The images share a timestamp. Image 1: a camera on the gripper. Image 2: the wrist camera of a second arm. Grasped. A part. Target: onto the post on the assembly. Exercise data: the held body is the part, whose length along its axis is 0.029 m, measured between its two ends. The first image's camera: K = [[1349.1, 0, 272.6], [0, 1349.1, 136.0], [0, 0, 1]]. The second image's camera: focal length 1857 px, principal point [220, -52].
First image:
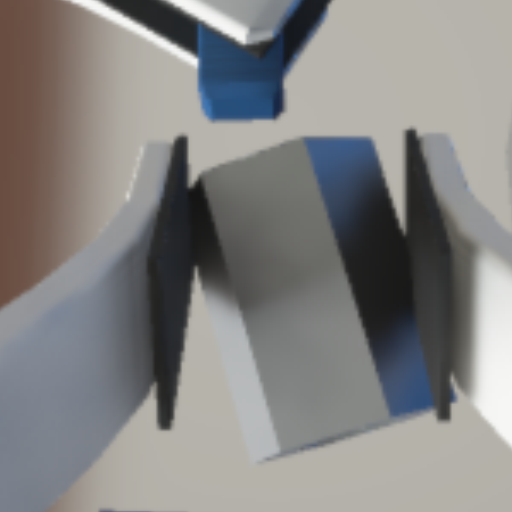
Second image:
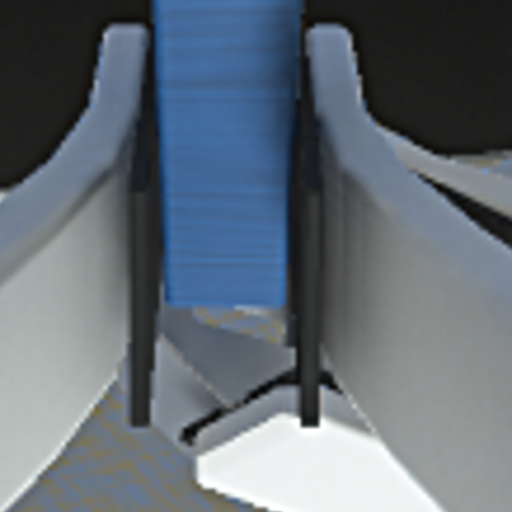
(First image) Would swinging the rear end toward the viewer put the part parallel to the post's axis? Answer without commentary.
Yes
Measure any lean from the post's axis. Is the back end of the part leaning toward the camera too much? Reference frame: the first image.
No
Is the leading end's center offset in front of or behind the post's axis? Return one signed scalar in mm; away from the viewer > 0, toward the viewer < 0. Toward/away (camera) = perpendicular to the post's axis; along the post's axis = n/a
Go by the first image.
-3
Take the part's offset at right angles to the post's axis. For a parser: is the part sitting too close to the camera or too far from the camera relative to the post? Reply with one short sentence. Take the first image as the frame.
It is too close to the camera.
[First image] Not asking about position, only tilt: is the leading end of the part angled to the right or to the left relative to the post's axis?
Left
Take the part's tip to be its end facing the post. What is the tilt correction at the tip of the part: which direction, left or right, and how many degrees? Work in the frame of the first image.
Right, 15.1°
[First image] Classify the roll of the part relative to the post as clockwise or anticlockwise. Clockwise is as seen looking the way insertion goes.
Anticlockwise
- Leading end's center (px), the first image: [273, 169]
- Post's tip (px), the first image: [242, 109]
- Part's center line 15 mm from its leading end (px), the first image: [313, 301]
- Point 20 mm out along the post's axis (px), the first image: [244, 281]
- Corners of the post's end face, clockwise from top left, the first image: [204, 97], [276, 94], [277, 121], [209, 123]
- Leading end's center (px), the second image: [261, 279]
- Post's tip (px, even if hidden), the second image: [225, 263]
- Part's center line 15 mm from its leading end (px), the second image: [243, 322]
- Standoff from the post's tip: 8 mm
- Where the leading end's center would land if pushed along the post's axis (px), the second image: [263, 227]
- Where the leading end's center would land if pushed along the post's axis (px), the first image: [271, 98]
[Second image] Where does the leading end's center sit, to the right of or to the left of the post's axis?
Right
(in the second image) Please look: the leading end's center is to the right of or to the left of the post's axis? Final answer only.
Right
